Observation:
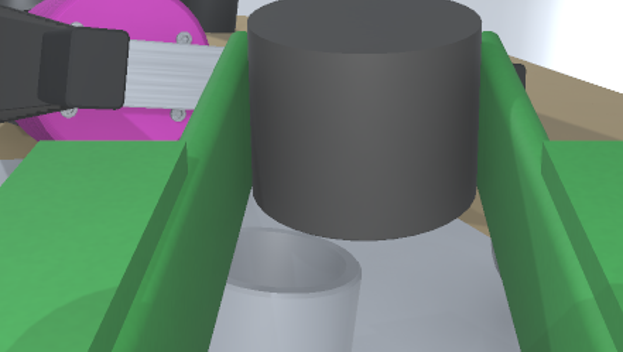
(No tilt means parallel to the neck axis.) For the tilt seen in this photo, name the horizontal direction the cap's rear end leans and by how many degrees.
Left, 7°
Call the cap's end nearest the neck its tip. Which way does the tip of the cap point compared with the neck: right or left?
Right
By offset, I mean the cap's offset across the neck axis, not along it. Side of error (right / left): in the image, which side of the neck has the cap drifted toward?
Right
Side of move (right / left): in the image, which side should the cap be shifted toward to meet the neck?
Left
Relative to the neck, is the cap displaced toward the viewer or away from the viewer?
Toward the viewer
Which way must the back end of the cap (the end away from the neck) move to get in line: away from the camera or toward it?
Away from the camera
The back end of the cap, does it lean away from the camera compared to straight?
No
